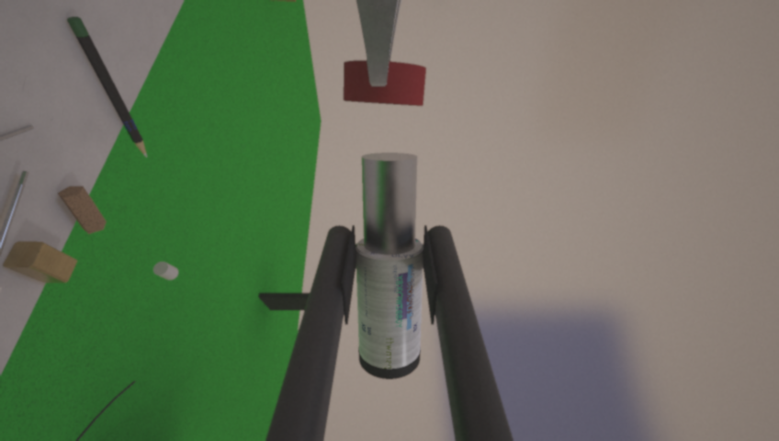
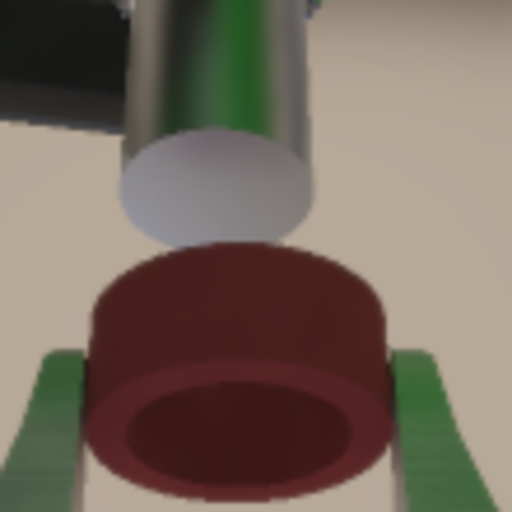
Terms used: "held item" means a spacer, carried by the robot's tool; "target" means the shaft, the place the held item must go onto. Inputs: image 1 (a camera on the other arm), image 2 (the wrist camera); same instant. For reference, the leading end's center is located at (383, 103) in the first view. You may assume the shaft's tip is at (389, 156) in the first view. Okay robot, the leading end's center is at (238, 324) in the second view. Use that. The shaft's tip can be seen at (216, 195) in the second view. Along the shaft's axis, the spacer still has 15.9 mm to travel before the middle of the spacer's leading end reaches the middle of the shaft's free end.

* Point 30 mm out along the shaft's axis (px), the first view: (389, 52)
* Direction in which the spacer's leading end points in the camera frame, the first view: [-0.06, 0.95, 0.31]
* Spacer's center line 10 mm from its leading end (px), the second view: (239, 430)
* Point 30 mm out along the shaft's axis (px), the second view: (214, 482)
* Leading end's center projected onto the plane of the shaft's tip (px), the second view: (237, 181)
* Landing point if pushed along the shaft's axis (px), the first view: (383, 155)
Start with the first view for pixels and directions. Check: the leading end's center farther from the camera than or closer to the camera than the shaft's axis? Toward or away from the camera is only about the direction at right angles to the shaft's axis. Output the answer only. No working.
Farther
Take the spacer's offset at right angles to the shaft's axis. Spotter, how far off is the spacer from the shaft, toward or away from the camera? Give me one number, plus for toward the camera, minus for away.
-1.9 mm
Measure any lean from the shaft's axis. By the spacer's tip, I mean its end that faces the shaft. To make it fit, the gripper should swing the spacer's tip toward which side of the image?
Right
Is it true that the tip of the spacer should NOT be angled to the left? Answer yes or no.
yes
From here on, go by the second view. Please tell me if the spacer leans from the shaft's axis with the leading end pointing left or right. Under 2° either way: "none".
none
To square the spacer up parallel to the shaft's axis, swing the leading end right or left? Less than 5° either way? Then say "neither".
neither
